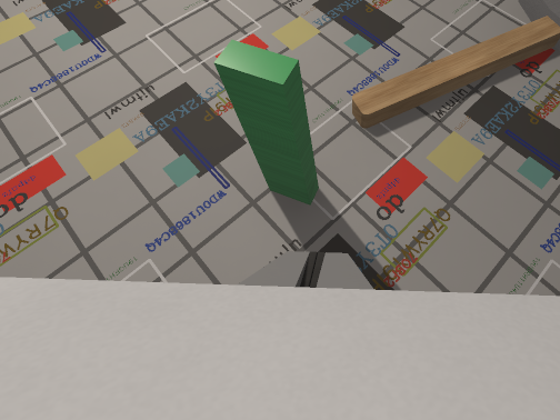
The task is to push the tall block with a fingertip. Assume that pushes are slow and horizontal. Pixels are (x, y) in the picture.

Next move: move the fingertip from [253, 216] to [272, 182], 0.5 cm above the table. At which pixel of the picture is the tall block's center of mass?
[280, 142]

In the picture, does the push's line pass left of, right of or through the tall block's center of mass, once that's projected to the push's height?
Left of it

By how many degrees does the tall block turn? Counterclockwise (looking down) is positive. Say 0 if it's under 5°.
-26
